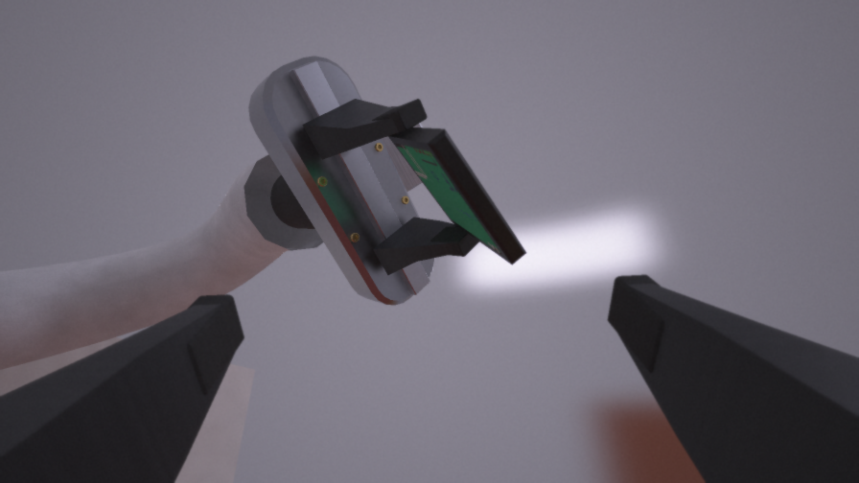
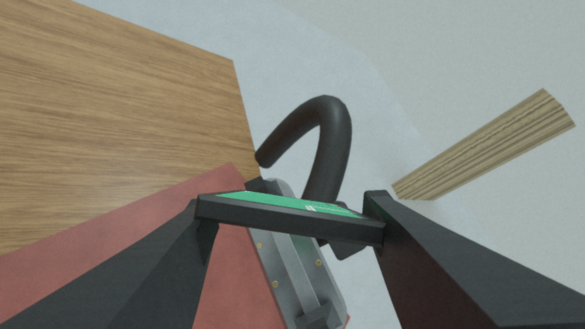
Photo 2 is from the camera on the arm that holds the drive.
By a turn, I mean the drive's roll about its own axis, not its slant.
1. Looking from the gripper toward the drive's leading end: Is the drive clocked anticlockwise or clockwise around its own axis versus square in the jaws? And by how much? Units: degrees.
Clockwise, 11 deg

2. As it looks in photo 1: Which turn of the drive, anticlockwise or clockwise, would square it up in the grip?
Clockwise

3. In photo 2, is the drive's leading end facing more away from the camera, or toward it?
Away

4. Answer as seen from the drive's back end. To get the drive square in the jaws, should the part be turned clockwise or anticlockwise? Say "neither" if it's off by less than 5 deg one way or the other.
Anticlockwise
